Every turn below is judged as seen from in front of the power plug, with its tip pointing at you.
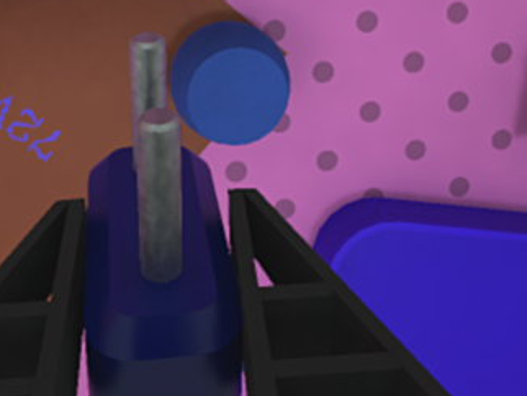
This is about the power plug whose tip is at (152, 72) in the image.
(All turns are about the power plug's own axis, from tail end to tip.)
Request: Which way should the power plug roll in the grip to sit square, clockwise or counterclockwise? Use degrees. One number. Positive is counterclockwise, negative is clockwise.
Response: -4

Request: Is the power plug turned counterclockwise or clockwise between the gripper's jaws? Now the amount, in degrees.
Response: counterclockwise, 4°
